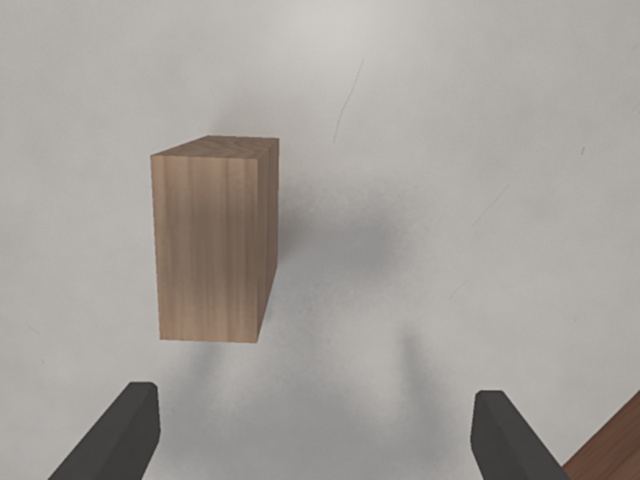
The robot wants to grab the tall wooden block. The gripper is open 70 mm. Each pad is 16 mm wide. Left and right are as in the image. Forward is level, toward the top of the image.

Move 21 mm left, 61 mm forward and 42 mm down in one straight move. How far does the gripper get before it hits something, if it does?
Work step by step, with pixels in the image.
Path of the gripper's tip: (315, 413) to (240, 124)
Height above the table: 136 mm to 93 mm
Nothing is in the way.
Answer: All the way

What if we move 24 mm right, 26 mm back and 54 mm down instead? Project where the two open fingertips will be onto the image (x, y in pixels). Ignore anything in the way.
(284, 382) and (491, 387)
